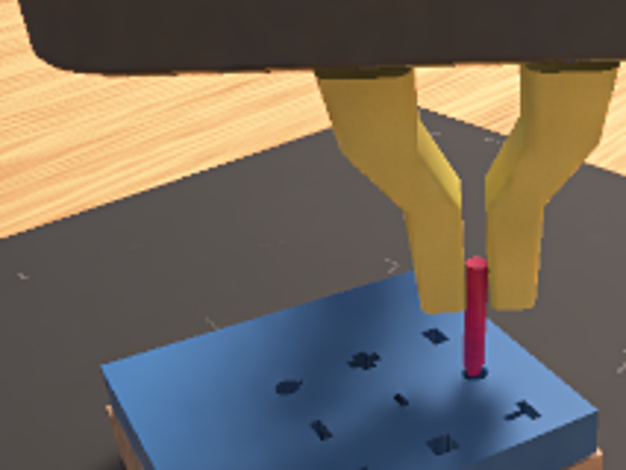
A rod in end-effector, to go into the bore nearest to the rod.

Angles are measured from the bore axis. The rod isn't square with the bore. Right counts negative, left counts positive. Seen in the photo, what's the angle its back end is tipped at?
-4°

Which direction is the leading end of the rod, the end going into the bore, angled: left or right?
left
